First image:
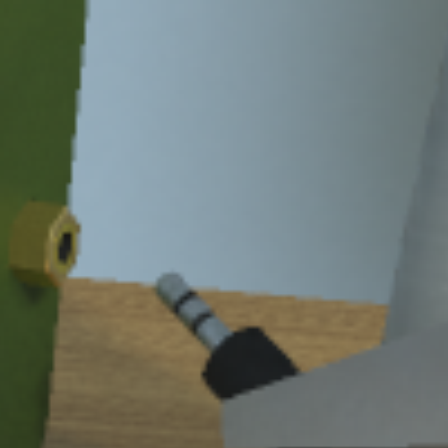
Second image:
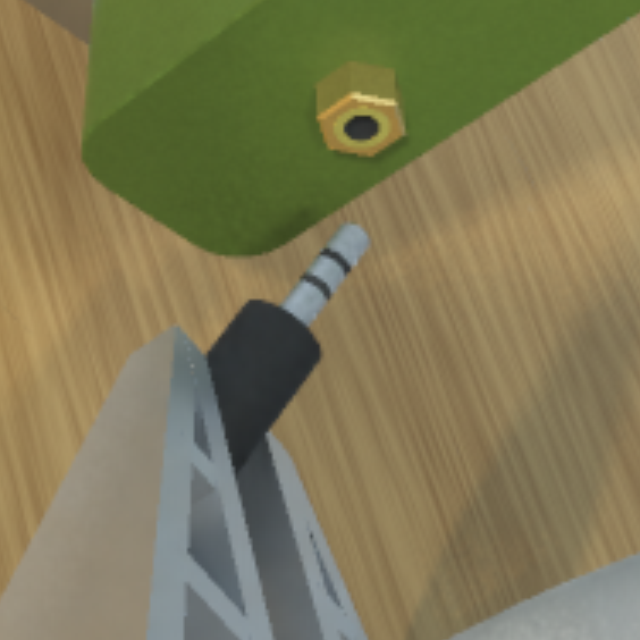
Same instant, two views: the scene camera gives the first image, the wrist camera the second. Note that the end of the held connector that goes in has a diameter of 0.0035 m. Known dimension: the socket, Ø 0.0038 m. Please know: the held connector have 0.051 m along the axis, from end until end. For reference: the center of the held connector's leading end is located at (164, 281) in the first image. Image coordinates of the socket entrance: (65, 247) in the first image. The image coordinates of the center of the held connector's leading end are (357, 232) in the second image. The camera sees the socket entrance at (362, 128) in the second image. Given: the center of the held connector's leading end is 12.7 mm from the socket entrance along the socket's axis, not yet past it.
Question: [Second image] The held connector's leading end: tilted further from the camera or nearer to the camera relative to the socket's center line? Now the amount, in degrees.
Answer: Nearer, 5 degrees

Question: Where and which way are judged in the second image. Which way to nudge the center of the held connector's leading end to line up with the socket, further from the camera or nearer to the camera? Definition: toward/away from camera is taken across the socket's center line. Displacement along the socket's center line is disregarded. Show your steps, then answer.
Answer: The second image: leading end at (357, 232), socket at (362, 128)
The first image: leading end at (164, 281), socket at (65, 247)
Let g be the gap along the axis, d the offset away from the second image's camera, and s the offset to the right in the second image
s ≈ -1.1 mm
In the second image it looks 10.4 mm out along the axis: 0.71 g + 0.71 d = 10.4
In the first image it looks 12.1 mm out along the axis: 0.92 g + 0.34 d + 0.2 s = 12.1
Solving: g = 12.7 mm, d = 2.0 mm
So: Nearer

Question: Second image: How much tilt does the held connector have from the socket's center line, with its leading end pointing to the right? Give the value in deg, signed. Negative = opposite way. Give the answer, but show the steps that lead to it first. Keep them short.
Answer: Leading end at (357, 232)
20 mm back along its center line: (247, 378)
If it were straight, that would be at (367, 393)
The difference has a component of 120.2 px to the left
At about 10.7 px/mm, that's 120.2 / 10.7 = 11.2 mm
Its rear end leans asin(11.2 / 20) = 34° that way, so its leading end points to the right
So: 34
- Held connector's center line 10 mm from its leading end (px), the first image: (214, 335)
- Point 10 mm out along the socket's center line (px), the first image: (142, 260)
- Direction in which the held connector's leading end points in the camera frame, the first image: [-0.55, -0.71, 0.44]
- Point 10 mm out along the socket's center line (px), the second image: (366, 198)
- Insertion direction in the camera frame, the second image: [0.03, -0.70, 0.71]
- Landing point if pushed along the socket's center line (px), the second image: (351, 142)
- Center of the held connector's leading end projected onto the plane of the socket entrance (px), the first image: (66, 265)
